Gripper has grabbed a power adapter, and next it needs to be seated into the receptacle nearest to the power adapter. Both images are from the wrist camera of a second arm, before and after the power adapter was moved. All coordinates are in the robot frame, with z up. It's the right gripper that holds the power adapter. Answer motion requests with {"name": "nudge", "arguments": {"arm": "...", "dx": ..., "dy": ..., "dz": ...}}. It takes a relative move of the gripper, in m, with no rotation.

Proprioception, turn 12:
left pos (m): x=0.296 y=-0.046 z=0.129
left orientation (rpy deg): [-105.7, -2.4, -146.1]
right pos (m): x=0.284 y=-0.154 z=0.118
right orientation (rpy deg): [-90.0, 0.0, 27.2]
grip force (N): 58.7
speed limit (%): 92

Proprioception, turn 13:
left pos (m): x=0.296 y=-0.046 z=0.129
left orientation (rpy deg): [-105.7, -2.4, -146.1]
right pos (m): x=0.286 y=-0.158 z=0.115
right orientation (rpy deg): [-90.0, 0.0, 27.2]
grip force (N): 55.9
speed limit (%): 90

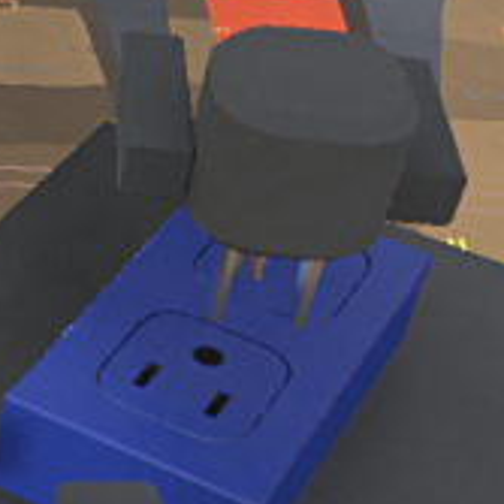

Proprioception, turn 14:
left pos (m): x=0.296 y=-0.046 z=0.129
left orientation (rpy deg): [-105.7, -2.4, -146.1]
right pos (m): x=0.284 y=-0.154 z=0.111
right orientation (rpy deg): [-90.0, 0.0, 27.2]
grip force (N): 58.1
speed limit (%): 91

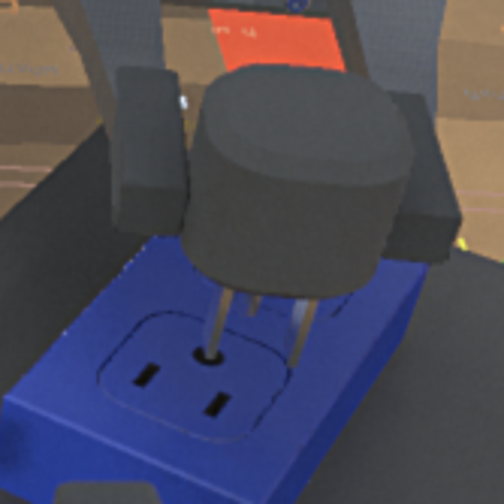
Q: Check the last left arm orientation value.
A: [-105.7, -2.4, -146.1]
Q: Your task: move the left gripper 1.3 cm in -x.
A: {"name": "nudge", "arguments": {"arm": "left", "dx": -0.013, "dy": 0.000, "dz": 0.000}}
